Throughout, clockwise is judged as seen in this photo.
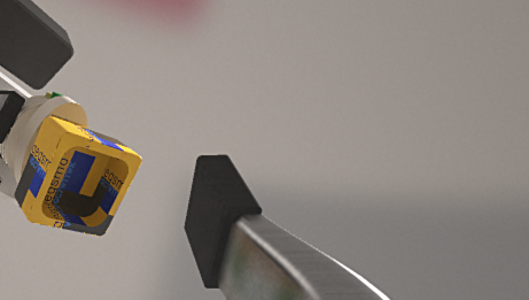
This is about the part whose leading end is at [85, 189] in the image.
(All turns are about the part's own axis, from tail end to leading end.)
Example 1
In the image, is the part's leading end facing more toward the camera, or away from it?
toward
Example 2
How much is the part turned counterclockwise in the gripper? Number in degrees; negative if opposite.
+15
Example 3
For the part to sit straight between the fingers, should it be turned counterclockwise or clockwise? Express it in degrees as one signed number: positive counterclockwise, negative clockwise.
-15
